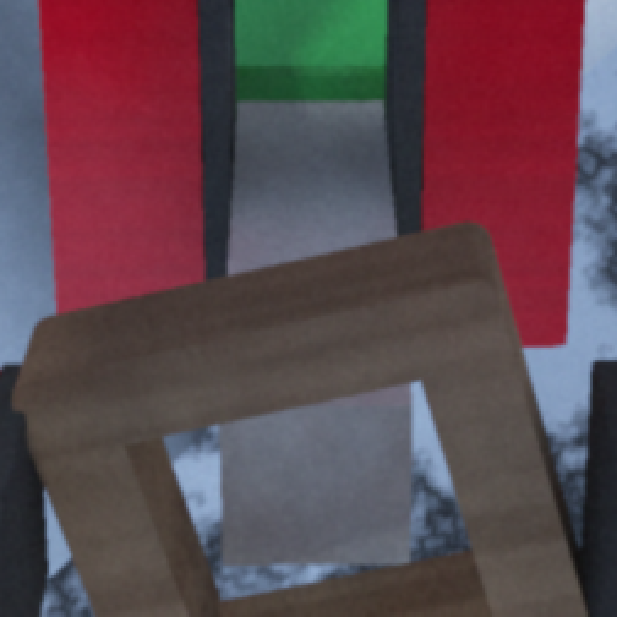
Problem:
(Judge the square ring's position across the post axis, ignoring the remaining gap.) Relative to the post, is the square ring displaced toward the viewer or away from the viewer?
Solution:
Toward the viewer
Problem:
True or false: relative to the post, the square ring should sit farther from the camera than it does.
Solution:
True
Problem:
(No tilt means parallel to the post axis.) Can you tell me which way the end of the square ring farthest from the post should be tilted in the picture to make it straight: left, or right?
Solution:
Right
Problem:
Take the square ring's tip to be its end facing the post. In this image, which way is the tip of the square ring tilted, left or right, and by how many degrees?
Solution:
Right, 3 degrees
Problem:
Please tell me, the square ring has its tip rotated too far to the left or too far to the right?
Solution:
Too far to the right.
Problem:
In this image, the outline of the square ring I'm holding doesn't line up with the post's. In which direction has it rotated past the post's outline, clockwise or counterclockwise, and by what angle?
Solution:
Counterclockwise, 16°.
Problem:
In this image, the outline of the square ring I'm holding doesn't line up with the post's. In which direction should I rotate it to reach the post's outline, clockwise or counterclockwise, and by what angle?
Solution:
Clockwise, 16°.
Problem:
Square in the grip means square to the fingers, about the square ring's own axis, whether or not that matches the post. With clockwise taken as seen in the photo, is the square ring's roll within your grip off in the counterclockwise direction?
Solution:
Yes
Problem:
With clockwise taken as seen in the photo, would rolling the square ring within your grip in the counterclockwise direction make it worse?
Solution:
Yes
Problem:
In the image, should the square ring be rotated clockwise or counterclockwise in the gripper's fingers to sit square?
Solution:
clockwise
